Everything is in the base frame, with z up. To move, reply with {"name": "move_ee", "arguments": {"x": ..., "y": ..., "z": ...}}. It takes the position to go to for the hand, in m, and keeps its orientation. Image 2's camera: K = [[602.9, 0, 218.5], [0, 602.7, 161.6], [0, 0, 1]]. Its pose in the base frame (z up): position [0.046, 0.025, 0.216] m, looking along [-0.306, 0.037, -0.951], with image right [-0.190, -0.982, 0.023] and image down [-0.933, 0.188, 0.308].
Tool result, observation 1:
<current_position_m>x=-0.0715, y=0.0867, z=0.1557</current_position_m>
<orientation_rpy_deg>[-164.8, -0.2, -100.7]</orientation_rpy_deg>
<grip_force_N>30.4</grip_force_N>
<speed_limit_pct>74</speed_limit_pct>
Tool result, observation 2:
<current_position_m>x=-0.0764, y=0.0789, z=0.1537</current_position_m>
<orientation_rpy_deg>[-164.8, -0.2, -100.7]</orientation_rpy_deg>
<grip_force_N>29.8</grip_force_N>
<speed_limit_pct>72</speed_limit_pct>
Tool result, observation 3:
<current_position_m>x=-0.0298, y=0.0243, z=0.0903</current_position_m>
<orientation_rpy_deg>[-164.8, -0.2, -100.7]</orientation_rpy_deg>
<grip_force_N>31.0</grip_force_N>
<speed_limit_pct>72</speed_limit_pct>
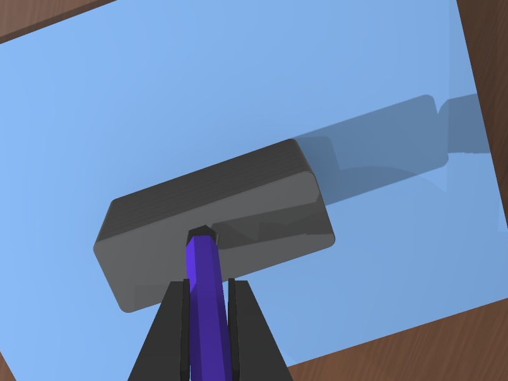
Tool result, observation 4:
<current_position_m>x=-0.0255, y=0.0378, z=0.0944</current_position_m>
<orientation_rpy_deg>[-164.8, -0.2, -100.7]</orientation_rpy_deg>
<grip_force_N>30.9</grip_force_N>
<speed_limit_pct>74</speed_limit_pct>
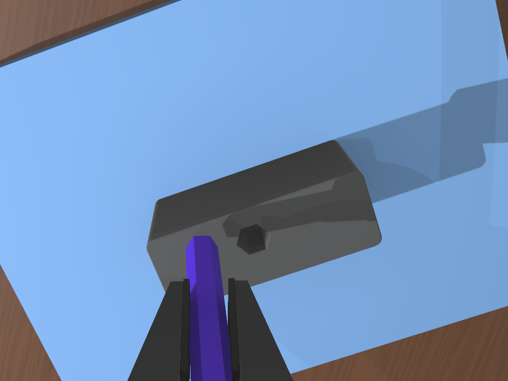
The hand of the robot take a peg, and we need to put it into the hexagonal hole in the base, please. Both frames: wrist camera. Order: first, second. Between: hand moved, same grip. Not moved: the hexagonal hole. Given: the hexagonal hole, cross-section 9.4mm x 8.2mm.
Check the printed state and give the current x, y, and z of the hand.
x=-0.0255, y=0.0378, z=0.0944
